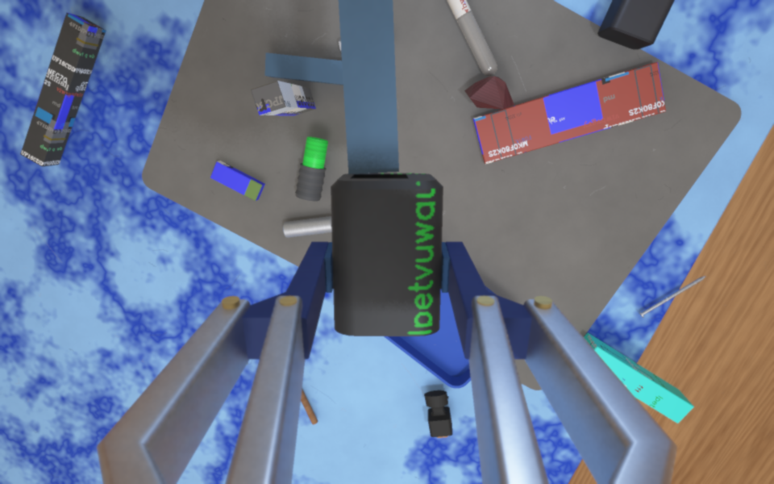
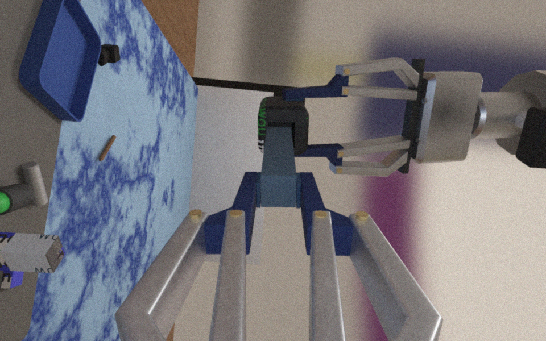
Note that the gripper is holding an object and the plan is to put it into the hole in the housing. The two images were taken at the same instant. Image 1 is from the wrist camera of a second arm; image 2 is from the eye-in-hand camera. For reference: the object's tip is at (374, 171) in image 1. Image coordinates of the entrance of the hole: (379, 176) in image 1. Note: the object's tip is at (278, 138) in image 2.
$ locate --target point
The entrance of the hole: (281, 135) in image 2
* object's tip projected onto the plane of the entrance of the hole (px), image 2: (278, 137)
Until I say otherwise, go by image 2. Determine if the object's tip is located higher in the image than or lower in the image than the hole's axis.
lower
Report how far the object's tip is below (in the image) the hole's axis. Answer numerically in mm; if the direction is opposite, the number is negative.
1.9
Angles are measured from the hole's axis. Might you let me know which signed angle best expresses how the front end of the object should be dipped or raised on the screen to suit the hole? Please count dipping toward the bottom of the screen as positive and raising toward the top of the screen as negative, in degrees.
+2.5°
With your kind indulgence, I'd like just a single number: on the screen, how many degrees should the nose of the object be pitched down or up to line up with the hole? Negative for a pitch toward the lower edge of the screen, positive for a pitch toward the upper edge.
-2.5°
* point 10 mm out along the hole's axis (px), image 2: (281, 138)
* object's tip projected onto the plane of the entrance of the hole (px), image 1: (374, 175)
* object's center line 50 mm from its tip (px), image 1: (367, 21)
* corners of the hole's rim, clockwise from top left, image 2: (268, 122), (295, 122), (294, 148), (268, 148)
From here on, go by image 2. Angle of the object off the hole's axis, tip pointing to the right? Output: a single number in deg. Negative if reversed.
1.1
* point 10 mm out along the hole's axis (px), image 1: (379, 147)
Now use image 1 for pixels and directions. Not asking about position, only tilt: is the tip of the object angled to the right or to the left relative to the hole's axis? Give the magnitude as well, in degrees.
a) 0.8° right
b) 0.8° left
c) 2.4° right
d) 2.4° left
c
